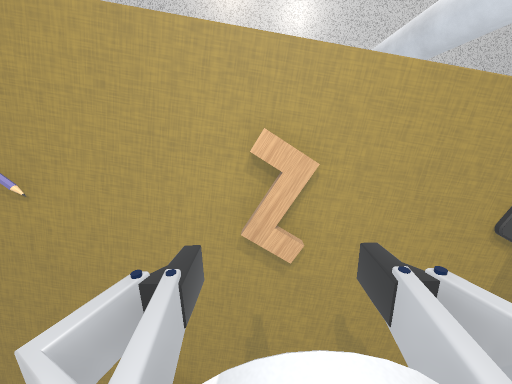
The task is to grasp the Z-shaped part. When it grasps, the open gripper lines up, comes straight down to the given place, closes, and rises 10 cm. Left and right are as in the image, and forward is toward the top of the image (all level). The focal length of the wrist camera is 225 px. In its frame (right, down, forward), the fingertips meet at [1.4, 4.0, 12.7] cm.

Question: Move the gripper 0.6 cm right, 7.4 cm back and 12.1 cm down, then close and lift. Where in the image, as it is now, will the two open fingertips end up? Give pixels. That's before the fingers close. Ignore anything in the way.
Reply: [236, 260] and [312, 259]

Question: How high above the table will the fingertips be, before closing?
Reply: 0.7 cm

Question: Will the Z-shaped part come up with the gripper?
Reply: No
